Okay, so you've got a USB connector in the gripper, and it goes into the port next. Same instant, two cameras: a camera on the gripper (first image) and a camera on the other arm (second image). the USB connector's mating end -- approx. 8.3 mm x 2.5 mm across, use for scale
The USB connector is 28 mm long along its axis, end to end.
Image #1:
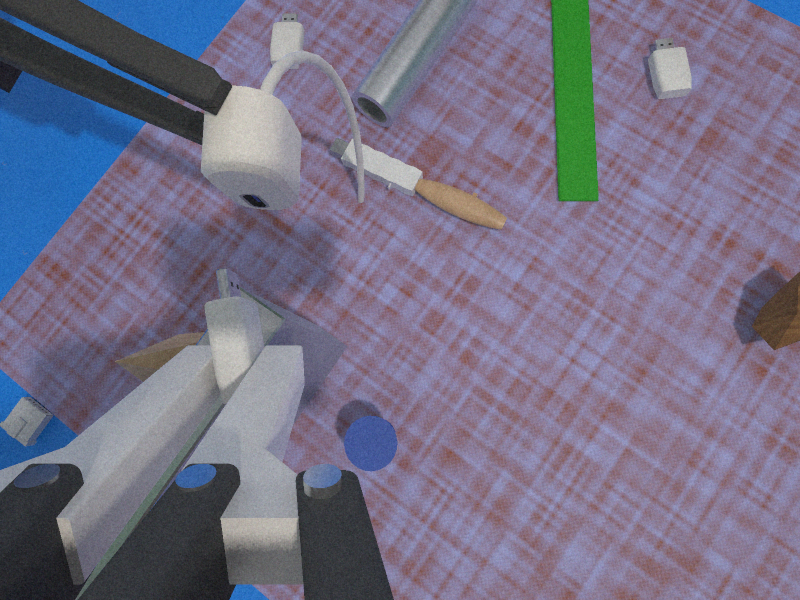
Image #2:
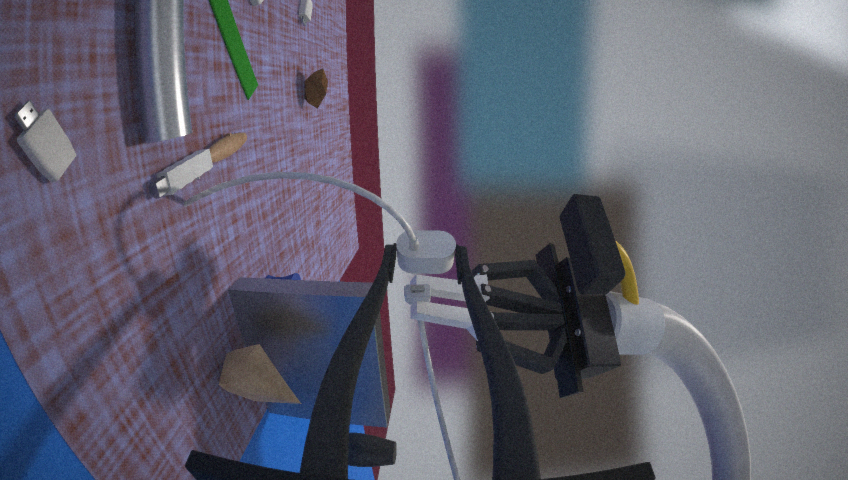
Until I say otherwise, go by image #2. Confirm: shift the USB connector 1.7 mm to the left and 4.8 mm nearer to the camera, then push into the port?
Not yet. That move goes the wrong way. Tilt the USB connector's back end 13° nearer to the camera, pivoting on its tip. Shift the USB connector 1.7 mm to the left and 4.8 mm further from the camera. Then slide it straight in.

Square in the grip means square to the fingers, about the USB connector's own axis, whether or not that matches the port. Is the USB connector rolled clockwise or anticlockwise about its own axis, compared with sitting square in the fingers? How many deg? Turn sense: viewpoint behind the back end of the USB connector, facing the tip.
0°
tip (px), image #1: (226, 271)
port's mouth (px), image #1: (254, 201)
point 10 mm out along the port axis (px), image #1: (252, 244)
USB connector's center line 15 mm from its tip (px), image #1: (237, 339)
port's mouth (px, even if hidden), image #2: (413, 264)
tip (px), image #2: (417, 287)
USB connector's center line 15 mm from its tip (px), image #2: (417, 294)
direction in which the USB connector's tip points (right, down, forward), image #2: [0.00, -0.37, -0.93]
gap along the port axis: 16.5 mm
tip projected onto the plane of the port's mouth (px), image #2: (417, 272)
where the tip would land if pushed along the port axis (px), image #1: (231, 198)

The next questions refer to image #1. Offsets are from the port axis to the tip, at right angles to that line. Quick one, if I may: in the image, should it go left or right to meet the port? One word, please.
right

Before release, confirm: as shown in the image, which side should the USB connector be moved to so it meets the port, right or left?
Right
